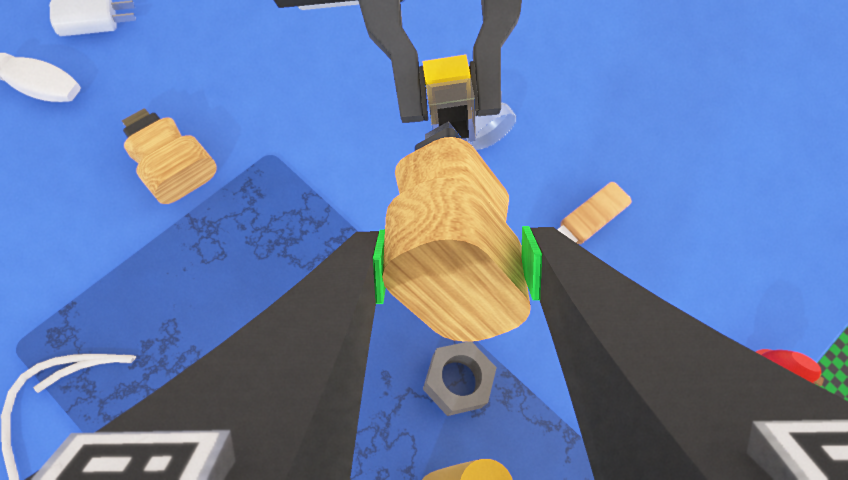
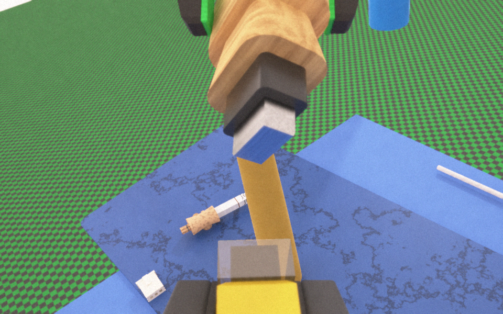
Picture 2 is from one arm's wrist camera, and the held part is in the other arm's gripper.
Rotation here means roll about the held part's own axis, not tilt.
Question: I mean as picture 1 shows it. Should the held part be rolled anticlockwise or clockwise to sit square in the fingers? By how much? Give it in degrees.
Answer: Clockwise, 31.9°
